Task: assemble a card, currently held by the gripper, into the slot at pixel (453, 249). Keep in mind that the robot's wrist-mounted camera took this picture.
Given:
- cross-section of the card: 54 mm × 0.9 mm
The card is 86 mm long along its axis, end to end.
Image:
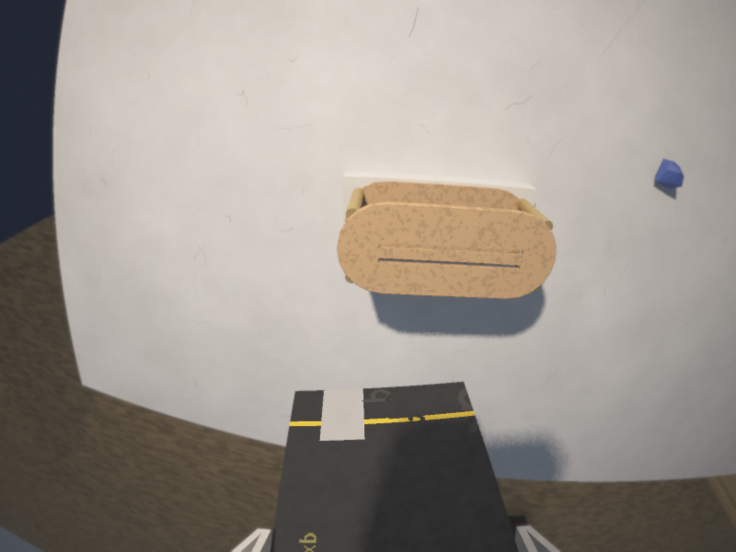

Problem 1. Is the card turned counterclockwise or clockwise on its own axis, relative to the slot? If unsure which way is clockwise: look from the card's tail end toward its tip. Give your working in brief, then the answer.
Across its tip, its midline runs from (299, 391) to (459, 382)
Matched to the slot, that would run from (299, 386) to (458, 386)
So it's rolled about 4° counterclockwise
=> Counterclockwise

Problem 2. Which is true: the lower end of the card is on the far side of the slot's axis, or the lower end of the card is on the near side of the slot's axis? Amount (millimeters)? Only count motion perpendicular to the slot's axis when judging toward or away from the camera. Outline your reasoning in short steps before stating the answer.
Tip at (379, 388), slot at (453, 249)
Gap along the axis ≈ 41.1 mm
Pushed straight in, it lands at (381, 320)
Its miss has a component of 60.8 px to the far side
Scale that way ≈ 2.33 px/mm
Offset = 60.8 / 2.33 = 26.1 mm
=> Far side, 26.1 mm

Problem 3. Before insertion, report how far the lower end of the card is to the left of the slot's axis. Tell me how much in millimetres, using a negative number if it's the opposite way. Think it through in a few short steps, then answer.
Tip at (379, 388), slot at (453, 249)
Gap along the axis ≈ 41.1 mm
Pushed straight in, it lands at (381, 320)
Its miss has a component of 81.0 px left
Scale that way ≈ 2.61 px/mm
Offset = 81.0 / 2.61 = 31.0 mm
=> 31.0
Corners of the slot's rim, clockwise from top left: (379, 242), (522, 250), (521, 255), (379, 248)
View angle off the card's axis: 40°
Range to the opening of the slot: 15.4 cm
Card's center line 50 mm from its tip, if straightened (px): (375, 526)
